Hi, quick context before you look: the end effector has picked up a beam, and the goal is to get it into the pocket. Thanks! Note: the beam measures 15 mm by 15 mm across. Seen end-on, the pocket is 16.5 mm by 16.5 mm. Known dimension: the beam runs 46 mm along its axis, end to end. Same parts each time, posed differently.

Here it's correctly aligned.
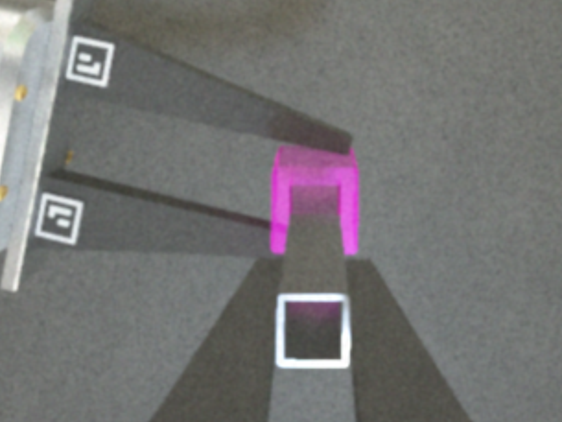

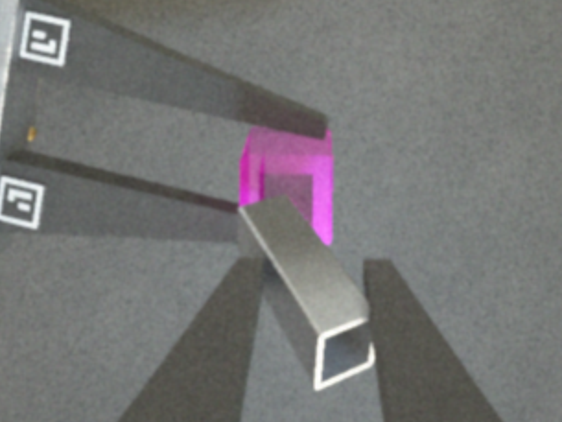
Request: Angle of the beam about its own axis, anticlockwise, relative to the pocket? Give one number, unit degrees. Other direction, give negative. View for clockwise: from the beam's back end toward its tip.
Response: 0
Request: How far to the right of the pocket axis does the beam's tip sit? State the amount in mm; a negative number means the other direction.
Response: -5.5
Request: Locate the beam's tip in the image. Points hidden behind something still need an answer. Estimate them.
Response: [263, 222]

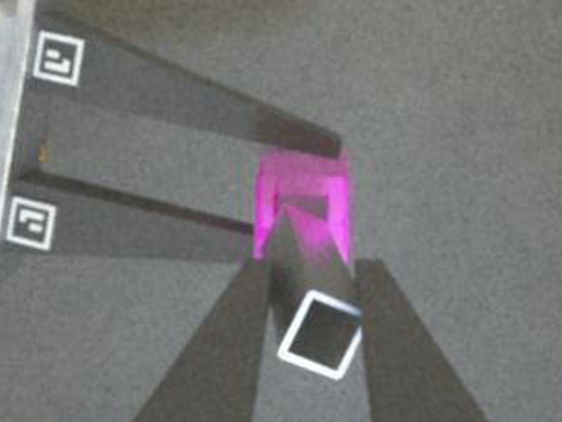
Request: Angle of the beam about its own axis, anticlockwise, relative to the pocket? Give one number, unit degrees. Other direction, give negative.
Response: -27
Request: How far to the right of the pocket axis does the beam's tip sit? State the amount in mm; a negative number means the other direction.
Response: -1.7
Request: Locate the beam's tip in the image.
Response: [293, 236]

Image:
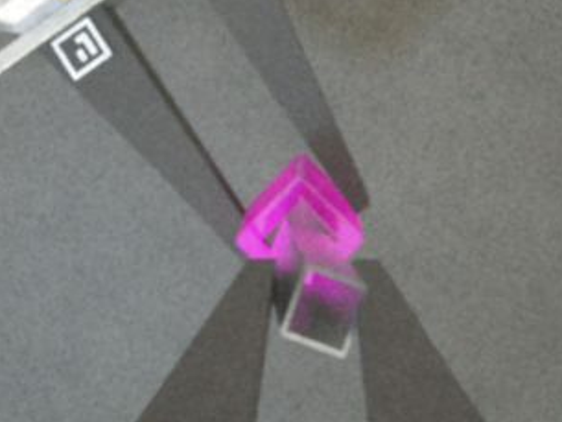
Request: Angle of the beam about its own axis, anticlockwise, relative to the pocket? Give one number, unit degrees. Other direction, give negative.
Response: +22
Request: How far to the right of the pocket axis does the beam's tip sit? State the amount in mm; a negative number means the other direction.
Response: -0.3
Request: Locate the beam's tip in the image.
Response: [297, 254]

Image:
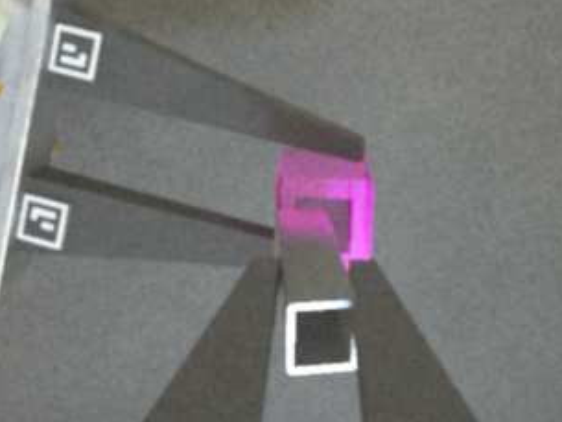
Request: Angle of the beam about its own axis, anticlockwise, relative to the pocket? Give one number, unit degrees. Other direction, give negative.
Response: +1
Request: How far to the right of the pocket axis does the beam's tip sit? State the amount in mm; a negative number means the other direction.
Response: -6.5
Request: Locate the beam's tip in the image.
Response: [300, 235]

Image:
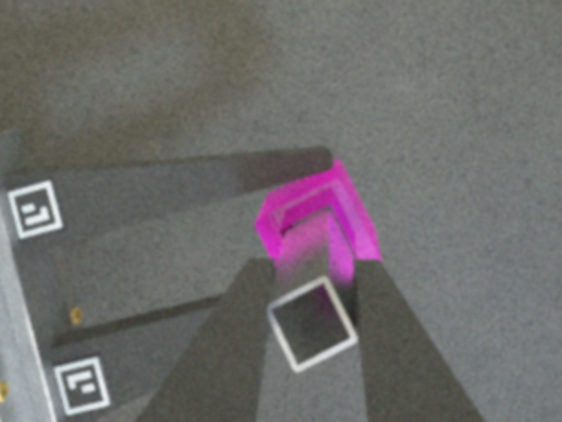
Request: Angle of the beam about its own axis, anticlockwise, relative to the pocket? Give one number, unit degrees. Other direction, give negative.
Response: 0
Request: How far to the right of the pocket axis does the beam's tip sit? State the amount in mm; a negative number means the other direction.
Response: +0.2
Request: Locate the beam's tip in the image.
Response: [318, 245]

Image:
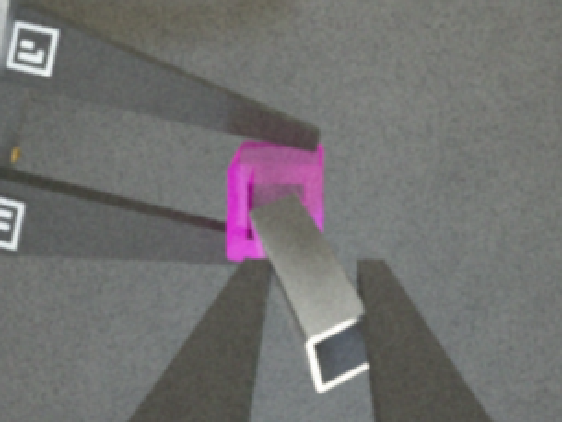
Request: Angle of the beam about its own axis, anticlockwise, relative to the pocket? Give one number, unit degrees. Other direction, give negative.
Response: +14
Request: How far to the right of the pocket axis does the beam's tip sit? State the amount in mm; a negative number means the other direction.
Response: +1.5
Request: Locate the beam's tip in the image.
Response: [278, 223]

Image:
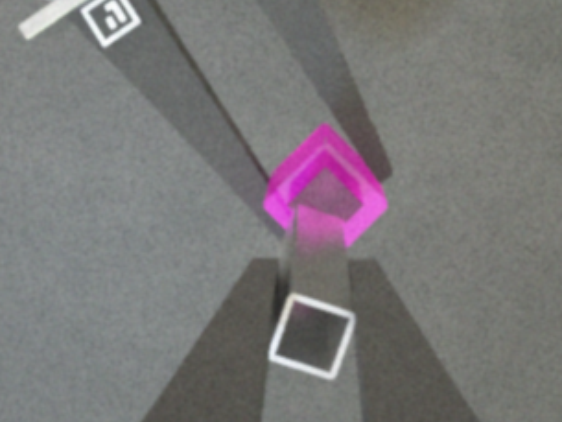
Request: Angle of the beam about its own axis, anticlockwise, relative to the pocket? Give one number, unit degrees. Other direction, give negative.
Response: +26
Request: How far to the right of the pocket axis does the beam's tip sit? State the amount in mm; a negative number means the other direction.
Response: -4.3
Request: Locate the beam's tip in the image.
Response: [311, 236]
